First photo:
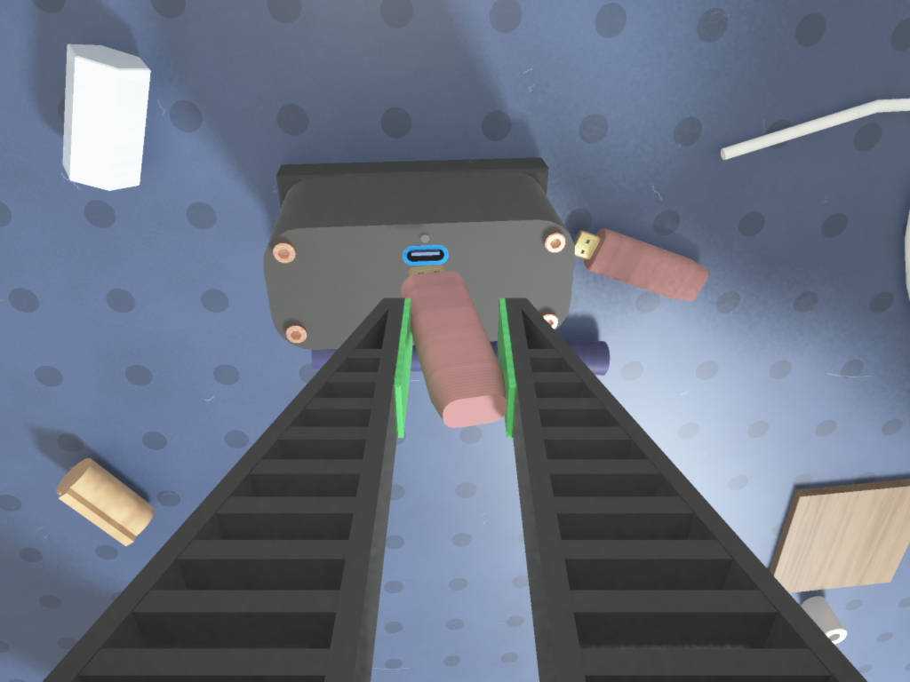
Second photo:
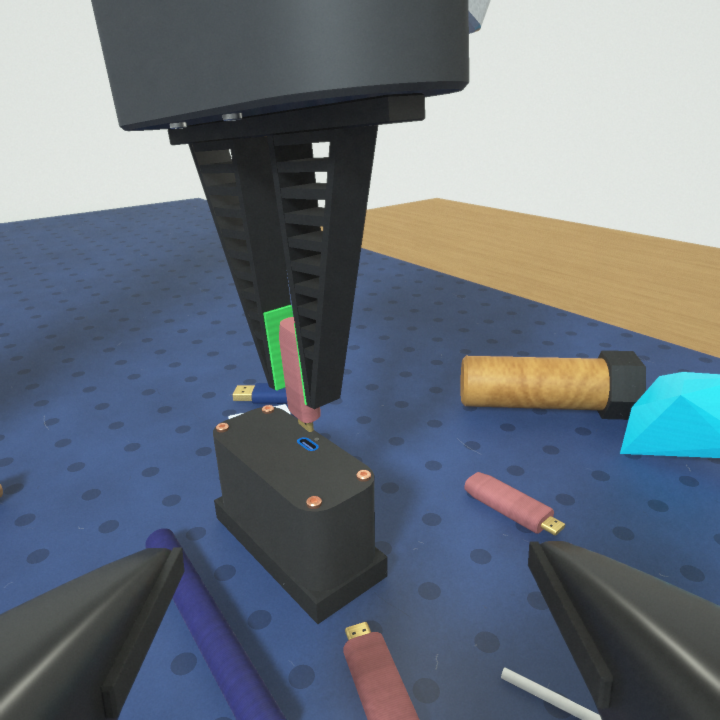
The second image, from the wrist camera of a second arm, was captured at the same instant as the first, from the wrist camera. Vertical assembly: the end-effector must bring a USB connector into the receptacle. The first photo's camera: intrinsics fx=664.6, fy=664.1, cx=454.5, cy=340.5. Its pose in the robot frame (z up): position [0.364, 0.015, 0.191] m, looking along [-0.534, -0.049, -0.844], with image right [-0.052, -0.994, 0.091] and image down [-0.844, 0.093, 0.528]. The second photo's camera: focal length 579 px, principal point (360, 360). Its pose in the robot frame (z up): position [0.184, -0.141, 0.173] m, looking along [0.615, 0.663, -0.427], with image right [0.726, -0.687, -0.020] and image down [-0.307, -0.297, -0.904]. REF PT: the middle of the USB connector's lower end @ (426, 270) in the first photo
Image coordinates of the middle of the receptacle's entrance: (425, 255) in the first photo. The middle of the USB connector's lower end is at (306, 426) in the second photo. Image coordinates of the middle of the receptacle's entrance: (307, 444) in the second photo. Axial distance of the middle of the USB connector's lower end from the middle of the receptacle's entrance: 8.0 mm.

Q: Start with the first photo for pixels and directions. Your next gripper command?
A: Swing the USB connector's back end 7° to the left and 8° nearer to the camera, pivoting on its leading end. Then push it straight in.
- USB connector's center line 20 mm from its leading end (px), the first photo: (444, 323)
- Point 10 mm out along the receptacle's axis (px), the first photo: (427, 274)
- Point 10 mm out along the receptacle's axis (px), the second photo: (306, 422)
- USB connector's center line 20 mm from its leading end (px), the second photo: (301, 385)
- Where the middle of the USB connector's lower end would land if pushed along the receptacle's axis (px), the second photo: (307, 443)
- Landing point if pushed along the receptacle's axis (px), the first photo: (424, 255)
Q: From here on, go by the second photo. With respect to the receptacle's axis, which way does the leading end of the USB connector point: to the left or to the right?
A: Right
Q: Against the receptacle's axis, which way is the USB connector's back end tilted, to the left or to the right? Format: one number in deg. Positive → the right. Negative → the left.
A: -2
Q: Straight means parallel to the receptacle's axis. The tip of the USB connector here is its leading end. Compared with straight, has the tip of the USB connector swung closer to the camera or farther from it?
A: farther
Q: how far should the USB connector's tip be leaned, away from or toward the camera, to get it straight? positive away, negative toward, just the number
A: -10°
